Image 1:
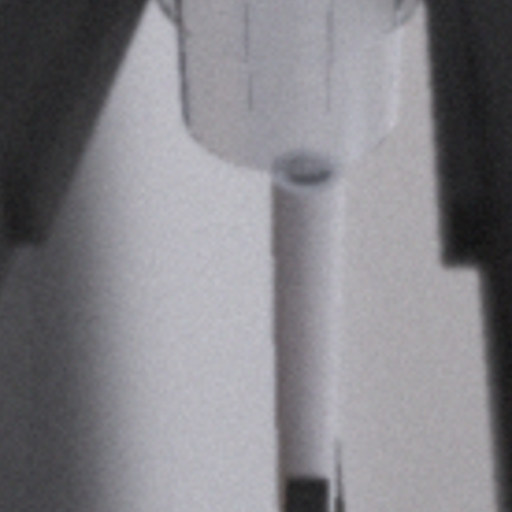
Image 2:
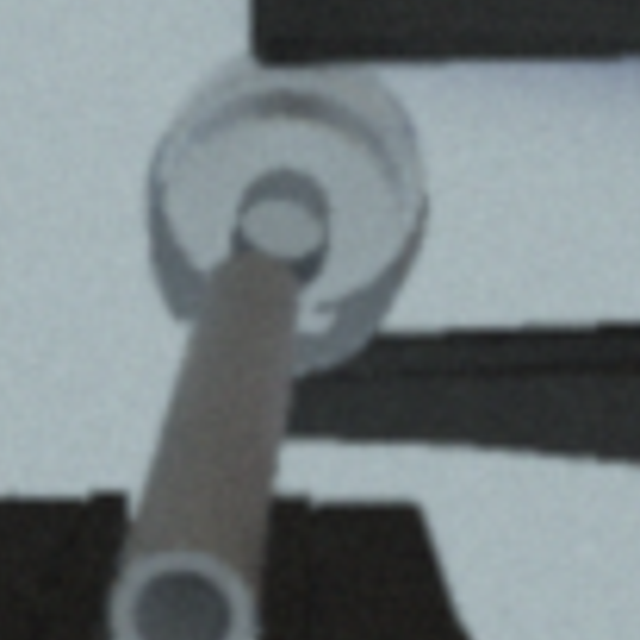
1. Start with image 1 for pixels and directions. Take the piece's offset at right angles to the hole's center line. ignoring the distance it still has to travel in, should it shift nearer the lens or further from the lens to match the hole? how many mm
nearer the lens, 1.2 mm
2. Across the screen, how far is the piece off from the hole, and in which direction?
1.4 mm to the right
